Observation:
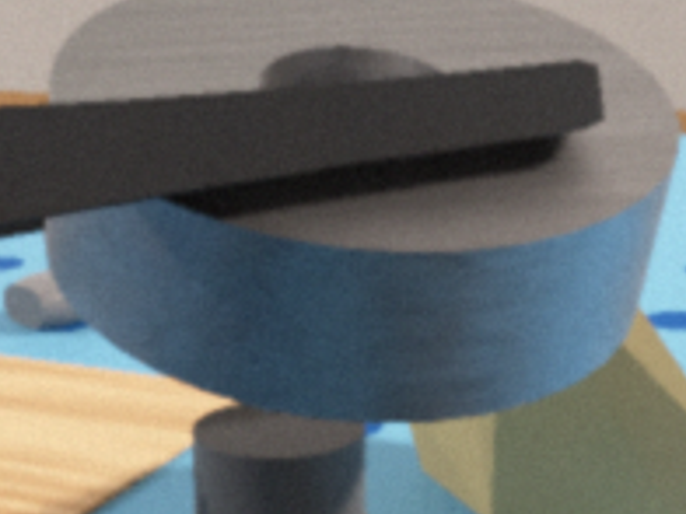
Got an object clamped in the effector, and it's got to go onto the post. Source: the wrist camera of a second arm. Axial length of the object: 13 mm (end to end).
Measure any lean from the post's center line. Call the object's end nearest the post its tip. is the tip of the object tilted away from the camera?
yes
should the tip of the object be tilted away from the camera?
no
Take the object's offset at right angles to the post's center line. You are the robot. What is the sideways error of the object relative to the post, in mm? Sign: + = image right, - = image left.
+4.5 mm
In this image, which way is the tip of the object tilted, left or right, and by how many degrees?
Left, 7 degrees
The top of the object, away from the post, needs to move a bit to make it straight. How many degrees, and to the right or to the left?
7° to the left
